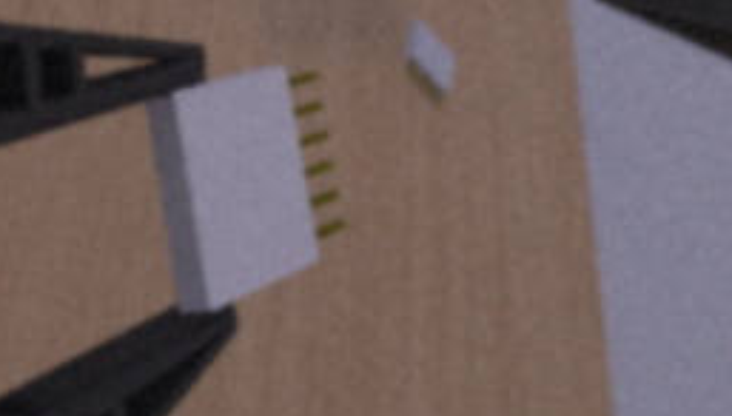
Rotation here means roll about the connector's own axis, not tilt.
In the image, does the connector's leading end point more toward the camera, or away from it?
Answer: Away
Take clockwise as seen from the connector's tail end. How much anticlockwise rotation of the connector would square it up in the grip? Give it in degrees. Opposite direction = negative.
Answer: -5.6
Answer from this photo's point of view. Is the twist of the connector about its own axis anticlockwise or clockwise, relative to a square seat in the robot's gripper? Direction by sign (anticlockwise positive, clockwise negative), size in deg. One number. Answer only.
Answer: 5.6
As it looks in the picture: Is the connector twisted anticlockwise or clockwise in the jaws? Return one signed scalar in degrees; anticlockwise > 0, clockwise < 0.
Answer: 5.6
